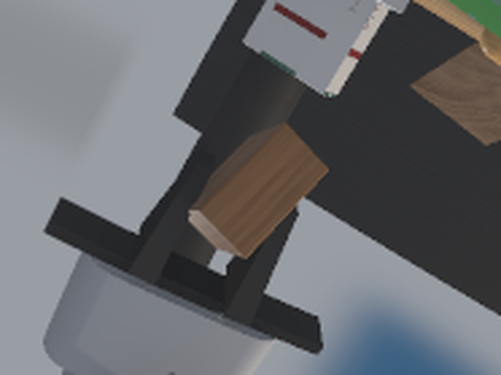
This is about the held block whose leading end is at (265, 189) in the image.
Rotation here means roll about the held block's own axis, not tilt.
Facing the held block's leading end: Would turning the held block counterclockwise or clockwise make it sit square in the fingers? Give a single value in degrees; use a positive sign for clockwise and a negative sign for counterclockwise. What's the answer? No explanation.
-19
